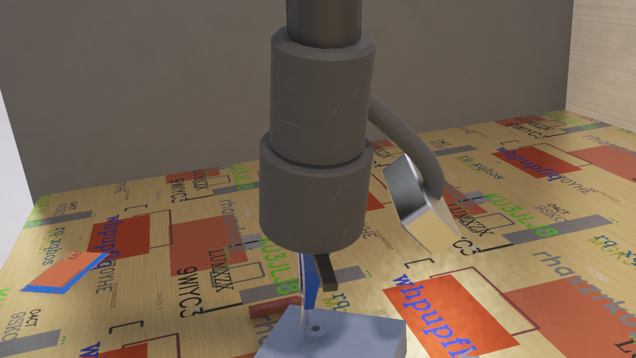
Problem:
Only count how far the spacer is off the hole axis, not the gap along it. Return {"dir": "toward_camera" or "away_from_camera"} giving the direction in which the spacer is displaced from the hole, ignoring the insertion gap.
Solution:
{"dir": "away_from_camera"}
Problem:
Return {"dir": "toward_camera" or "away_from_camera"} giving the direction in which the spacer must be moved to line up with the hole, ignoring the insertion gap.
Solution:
{"dir": "toward_camera"}
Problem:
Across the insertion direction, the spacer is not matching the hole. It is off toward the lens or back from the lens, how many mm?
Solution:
Back from the lens, 3.2 mm.
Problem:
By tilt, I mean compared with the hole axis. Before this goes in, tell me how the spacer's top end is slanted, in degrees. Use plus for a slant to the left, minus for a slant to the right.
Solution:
-7°
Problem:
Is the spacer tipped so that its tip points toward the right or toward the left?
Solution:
Its tip points toward the left.
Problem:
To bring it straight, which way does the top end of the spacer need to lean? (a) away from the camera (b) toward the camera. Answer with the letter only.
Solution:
a
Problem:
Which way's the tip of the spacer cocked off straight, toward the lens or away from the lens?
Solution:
Away
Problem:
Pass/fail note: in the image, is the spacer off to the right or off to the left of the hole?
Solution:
Off to the left
